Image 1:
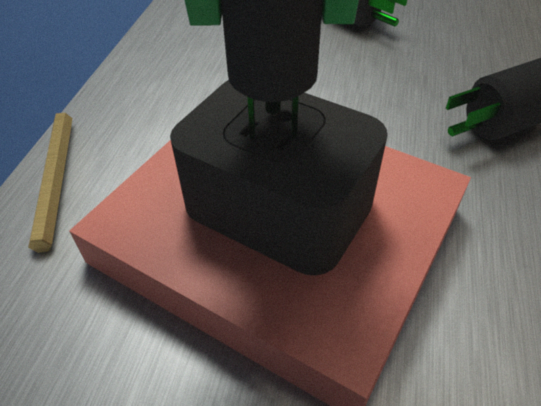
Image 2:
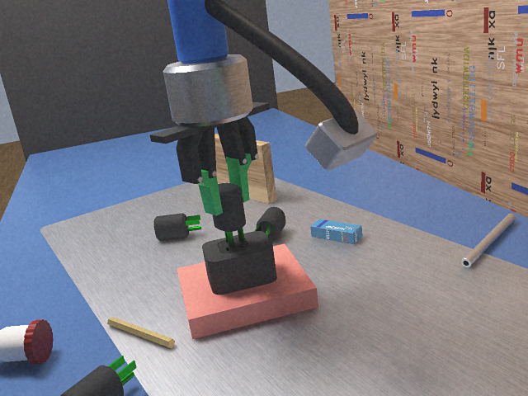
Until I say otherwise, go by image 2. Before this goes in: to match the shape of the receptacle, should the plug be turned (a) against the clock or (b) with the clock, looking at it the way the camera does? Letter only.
b

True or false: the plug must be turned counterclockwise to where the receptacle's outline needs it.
False

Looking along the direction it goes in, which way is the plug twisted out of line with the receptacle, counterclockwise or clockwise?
It's twisted 32° counterclockwise out of line.

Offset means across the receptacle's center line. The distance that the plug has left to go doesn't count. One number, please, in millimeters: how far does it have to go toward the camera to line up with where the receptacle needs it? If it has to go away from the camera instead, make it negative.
-1.1 mm

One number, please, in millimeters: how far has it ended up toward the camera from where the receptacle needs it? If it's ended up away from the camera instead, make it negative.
+1.1 mm
